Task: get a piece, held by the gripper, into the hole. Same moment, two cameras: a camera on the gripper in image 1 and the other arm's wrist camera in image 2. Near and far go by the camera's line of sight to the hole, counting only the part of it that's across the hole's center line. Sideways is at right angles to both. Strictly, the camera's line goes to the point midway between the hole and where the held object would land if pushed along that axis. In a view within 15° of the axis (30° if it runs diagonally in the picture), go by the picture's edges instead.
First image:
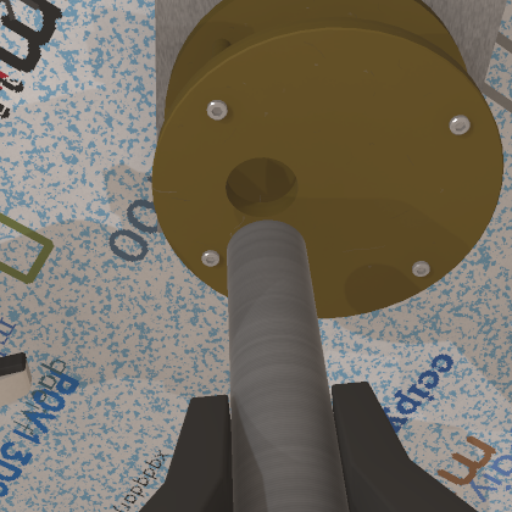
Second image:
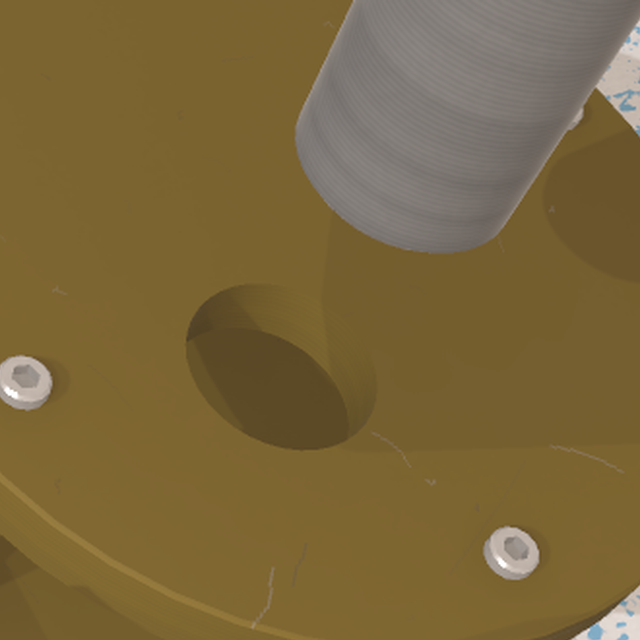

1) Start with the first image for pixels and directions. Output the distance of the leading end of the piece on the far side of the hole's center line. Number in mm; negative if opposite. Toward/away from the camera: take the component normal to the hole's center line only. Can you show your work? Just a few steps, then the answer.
The first image: tip at [266, 248], hole at [261, 188]
The second image: tip at [398, 175], hole at [282, 365]
Let g be the gap along the axis, d the offset away from the first image's camera, and s the offset to the right in the first image
s ≈ 0.7 mm
In the first image it looks 13.6 mm out along the axis: 0.57 g + 0.82 d = 13.6
In the second image it looks 0.2 mm across the axis (right is positive): 0.94 d - 0.34 s = 0.2
Solving: g = 23.2 mm, d = 0.5 mm
So: 0.5

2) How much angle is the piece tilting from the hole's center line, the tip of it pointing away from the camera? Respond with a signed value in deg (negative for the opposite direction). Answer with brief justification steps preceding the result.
Tip at [266, 248]
50 mm back along its center line: [283, 431]
If it were straight, that would be at [270, 433]
The difference has a component of 2.1 px nearer to the camera
At about 3.67 px/mm, that's 2.1 / 3.67 = 0.6 mm
Its back end leans asin(0.6 / 50) = 1° that way, so its tip points further from the camera
So: 1

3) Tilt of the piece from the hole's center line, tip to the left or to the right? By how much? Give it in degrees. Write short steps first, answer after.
Tip at [266, 248]
50 mm back along its center line: [283, 431]
If it were straight, that would be at [270, 433]
The difference has a component of 12.8 px to the right
At about 5.85 px/mm, that's 12.8 / 5.85 = 2.2 mm
Its back end leans asin(2.2 / 50) = 3° that way, so its tip points to the left
So: 3° left

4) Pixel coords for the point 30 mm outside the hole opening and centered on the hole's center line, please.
[263, 266]

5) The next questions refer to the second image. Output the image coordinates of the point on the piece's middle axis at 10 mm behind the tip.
[456, 72]

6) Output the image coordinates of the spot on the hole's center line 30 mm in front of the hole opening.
[431, 116]

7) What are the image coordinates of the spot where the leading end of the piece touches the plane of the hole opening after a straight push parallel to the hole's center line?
[287, 360]

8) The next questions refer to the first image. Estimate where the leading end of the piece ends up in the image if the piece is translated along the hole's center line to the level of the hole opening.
[264, 189]
